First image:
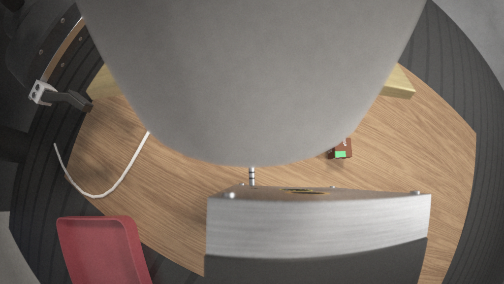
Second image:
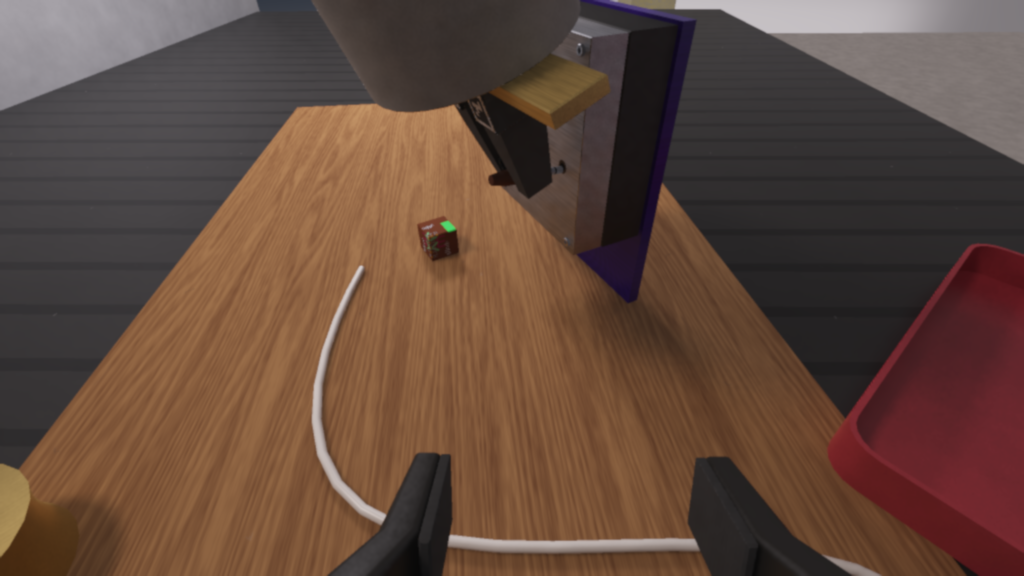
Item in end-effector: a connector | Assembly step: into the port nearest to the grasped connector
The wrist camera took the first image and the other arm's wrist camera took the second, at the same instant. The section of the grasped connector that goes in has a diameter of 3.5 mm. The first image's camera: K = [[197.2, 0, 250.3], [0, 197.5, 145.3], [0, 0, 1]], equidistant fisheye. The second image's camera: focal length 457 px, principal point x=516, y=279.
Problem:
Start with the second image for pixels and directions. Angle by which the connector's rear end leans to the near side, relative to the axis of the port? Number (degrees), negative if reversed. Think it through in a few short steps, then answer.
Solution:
If it were straight, the connector would be seen about 60° from end-on
It's seen about 52° from end-on
Its rear end leans 60 - 52 = 8° to the near side, so its leading end points to the far side
So: 8
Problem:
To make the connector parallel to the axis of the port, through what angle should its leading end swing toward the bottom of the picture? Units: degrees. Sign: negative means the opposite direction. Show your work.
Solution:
Leading end at x=561, y=169
30 mm back along its center line: x=509, y=177
If it were straight, that would be at x=506, y=183
The difference has a component of 4.7 px toward the top of the picture
At about 2.23 px/mm, that's 4.7 / 2.23 = 2.1 mm
Its rear end leans asin(2.1 / 30) = 4° that way, so its leading end points toward the bottom of the picture
So: -4
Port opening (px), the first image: x=254, y=188
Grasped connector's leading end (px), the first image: x=252, y=185
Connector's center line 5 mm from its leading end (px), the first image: x=251, y=177
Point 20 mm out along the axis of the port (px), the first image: x=256, y=154
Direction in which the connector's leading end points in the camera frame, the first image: [0.03, 1.00, -0.03]
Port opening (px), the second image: x=562, y=166
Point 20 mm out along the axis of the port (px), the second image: x=526, y=175
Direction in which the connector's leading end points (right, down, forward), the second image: [0.84, -0.24, 0.49]
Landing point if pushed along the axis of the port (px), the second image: x=564, y=169
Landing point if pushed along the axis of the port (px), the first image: x=251, y=188
